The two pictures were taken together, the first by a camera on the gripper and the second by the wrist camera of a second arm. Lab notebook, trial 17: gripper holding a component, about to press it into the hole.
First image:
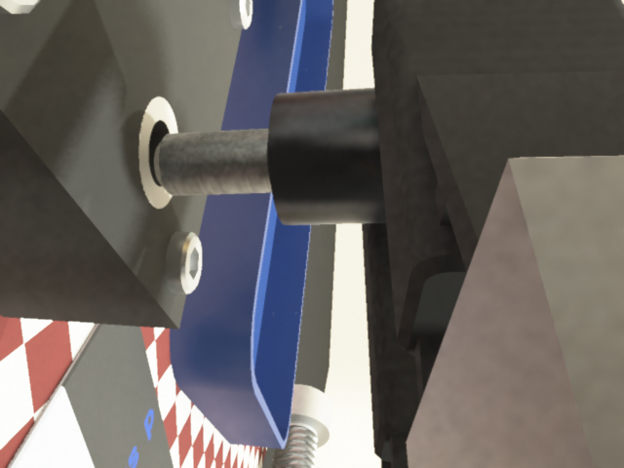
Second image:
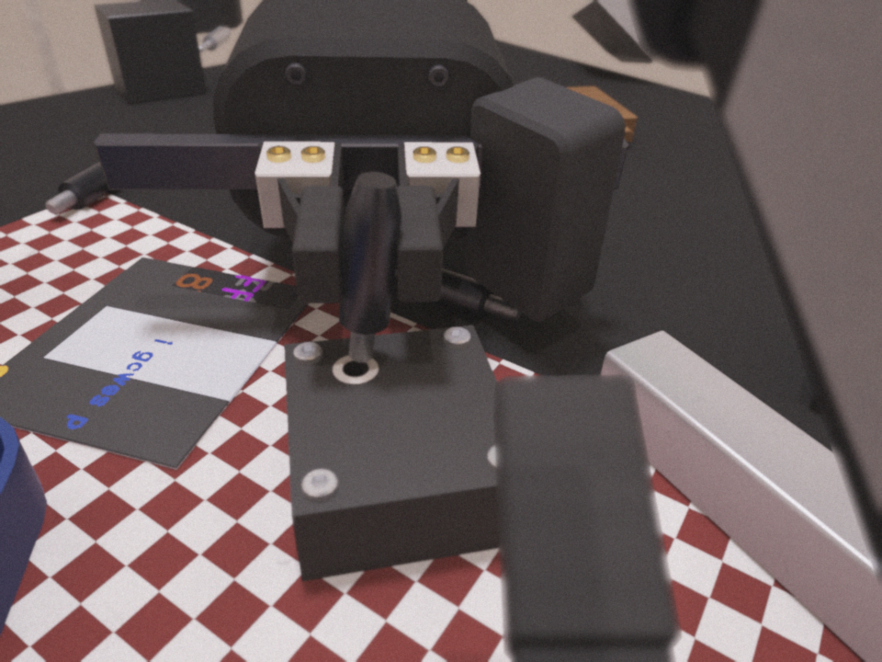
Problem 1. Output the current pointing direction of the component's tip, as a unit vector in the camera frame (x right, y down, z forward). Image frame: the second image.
[-0.14, 0.79, 0.59]

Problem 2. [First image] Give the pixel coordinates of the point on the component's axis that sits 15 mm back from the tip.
(330, 158)

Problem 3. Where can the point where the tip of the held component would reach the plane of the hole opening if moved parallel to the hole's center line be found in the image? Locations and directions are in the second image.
(361, 361)

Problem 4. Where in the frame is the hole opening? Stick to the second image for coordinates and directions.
(355, 368)

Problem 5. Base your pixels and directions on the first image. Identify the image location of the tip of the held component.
(163, 165)

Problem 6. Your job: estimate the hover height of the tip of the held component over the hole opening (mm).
1.3 mm

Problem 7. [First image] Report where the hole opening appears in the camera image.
(160, 153)

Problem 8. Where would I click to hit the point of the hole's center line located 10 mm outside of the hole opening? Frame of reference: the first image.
(265, 157)

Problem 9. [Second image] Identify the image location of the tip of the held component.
(360, 357)

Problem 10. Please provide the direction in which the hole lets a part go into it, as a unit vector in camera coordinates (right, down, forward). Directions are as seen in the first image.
[-1.00, -0.05, 0.08]

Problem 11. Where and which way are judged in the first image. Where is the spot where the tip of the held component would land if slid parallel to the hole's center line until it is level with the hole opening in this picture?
(150, 164)

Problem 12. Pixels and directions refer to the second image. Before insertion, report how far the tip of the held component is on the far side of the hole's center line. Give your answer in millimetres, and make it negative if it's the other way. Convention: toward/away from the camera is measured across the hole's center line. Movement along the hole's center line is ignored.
2.5

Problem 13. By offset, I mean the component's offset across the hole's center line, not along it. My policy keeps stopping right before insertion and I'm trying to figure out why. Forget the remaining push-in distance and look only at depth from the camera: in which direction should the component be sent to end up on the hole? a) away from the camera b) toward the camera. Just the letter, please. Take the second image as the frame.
b

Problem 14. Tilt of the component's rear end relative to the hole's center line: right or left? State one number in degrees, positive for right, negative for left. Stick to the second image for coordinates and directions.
6

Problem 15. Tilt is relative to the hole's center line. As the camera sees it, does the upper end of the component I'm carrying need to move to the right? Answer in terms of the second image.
No

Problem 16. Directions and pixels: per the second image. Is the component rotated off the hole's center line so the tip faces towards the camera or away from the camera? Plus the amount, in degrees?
away, 1 degree

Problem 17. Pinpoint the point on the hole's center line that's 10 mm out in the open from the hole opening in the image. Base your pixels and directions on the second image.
(353, 333)
